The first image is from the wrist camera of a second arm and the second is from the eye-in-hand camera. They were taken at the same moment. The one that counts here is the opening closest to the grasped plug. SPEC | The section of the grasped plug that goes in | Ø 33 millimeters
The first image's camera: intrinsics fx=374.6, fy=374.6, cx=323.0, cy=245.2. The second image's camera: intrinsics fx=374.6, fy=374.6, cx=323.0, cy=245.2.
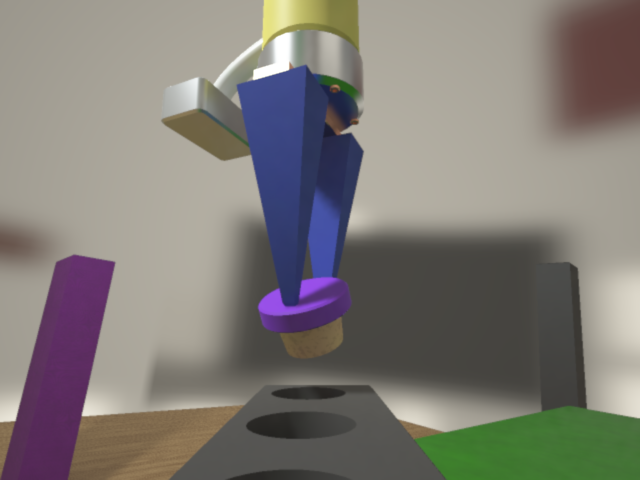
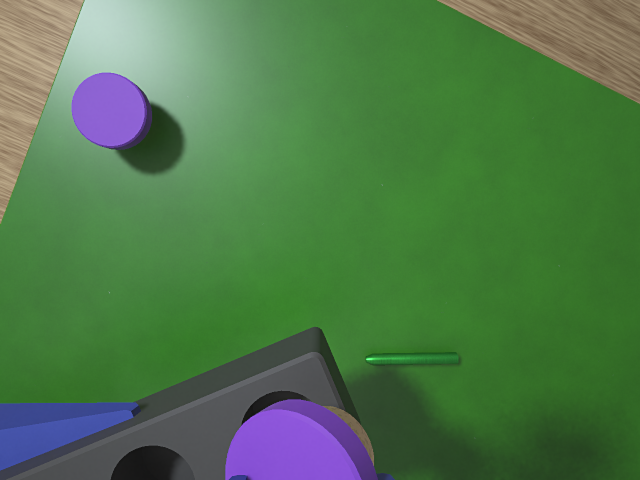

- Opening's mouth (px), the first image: (308, 392)
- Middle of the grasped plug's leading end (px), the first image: (315, 342)
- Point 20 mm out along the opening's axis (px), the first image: (309, 347)
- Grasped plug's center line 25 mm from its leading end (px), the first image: (304, 298)
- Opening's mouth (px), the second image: (283, 433)
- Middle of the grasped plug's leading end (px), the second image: (332, 450)
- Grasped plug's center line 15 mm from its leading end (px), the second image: (310, 473)
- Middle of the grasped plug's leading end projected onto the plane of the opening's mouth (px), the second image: (330, 420)
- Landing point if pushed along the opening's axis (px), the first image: (314, 386)
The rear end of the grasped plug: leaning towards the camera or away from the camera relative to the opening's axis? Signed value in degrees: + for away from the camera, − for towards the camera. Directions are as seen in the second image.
-1
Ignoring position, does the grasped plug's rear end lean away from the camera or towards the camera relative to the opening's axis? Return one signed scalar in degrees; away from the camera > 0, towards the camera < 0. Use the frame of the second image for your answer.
-1
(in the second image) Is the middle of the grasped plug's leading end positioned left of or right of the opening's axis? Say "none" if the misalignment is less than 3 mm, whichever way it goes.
Right
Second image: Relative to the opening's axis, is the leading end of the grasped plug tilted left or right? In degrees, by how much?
Right, 27°
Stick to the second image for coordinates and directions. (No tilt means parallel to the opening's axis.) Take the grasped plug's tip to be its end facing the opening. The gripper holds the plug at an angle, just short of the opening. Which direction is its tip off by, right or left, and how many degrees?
Right, 27 degrees
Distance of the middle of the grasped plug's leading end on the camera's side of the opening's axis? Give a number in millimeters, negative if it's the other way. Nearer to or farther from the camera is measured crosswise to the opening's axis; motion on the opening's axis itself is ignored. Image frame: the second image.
6.5
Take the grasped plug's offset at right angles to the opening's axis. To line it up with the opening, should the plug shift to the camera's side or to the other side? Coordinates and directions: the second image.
the other side
